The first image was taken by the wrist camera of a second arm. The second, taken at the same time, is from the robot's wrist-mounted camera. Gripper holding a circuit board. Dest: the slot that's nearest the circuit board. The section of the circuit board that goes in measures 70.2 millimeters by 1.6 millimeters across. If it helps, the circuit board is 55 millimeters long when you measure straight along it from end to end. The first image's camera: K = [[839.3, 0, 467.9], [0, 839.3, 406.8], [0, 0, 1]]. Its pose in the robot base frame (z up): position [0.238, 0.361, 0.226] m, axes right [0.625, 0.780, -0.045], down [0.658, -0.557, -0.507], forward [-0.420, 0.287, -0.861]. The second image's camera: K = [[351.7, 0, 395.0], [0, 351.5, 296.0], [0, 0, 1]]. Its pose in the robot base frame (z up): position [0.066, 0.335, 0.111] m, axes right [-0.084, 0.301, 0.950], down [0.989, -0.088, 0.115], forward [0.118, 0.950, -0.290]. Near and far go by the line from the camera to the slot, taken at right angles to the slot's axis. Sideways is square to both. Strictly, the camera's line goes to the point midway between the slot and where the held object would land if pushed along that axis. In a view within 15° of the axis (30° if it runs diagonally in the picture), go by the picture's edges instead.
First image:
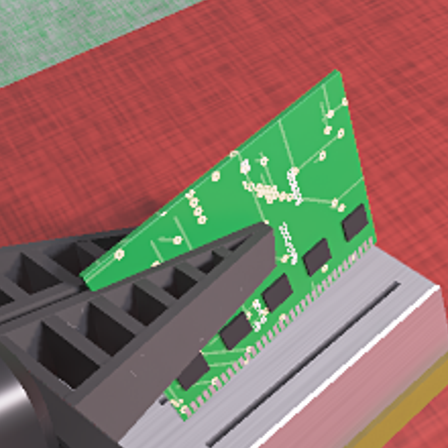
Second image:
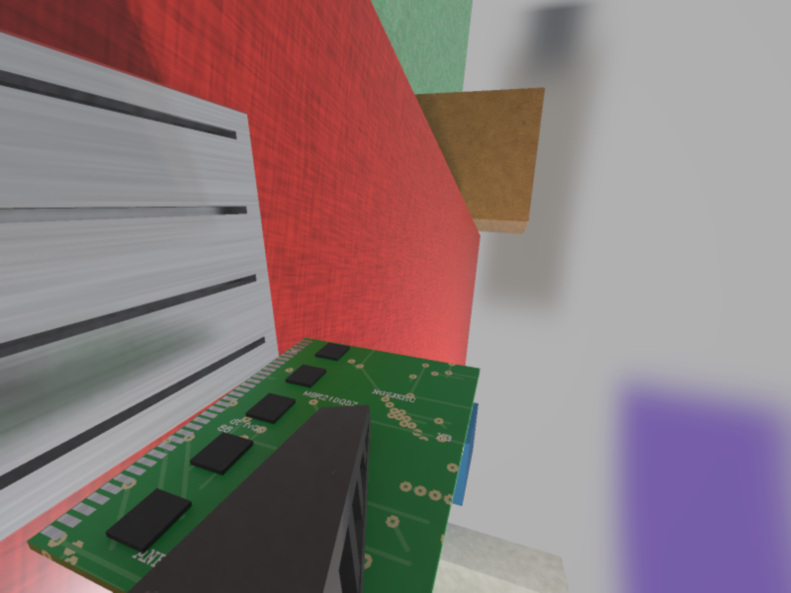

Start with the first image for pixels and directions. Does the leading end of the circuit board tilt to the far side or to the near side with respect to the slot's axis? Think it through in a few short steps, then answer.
Leading end at (284, 325)
50 mm back along its center line: (226, 183)
If it were straight, that would be at (215, 174)
The difference has a component of 12.3 px to the near side
At about 3.08 px/mm, that's 12.3 / 3.08 = 4.0 mm
Its rear end leans asin(4.0 / 50) = 5° that way, so its leading end points to the far side
Answer: Far side

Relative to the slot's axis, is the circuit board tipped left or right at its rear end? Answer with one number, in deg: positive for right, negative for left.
1

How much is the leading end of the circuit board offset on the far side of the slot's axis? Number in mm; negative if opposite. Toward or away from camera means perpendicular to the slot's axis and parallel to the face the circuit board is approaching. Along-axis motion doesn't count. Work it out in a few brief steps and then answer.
The first image: leading end at (284, 325), slot at (307, 359)
The second image: leading end at (219, 402), slot at (172, 389)
Let g be the gap along the axis, d the offset away from the first image's camera, and s the offset to the right in the first image
s ≈ -1.8 mm
In the first image it looks 10.4 mm out along the axis: 0.65 g + 0.76 d = 10.4
In the second image it looks 1.1 mm across the axis (down is positive): -0.97 d - 0.23 s = 1.1
Solving: g = 16.8 mm, d = -0.7 mm
Answer: -0.7

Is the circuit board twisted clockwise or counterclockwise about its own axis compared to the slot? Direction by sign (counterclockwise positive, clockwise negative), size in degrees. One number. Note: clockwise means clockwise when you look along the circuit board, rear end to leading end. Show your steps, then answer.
Across its leading end, its midline runs from (187, 416) to (371, 244)
Matched to the slot, that would run from (181, 411) to (377, 247)
So it's rolled about 4° counterclockwise
Answer: 4
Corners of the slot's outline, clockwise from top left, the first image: (206, 442), (393, 281), (399, 285), (211, 447)
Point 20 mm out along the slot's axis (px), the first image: (287, 313)
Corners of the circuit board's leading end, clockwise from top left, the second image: (37, 531), (301, 339), (302, 343), (41, 539)
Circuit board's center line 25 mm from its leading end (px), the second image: (315, 427)
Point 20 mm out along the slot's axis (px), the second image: (237, 399)
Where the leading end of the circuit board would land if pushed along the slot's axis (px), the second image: (165, 393)
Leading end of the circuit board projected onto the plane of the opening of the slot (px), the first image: (302, 364)

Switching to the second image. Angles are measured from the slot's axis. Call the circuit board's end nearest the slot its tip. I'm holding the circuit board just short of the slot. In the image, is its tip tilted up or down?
Up

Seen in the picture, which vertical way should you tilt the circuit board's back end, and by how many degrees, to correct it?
Up, 4°

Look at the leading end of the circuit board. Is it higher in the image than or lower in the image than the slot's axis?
Lower

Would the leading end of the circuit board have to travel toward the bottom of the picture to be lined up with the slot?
No
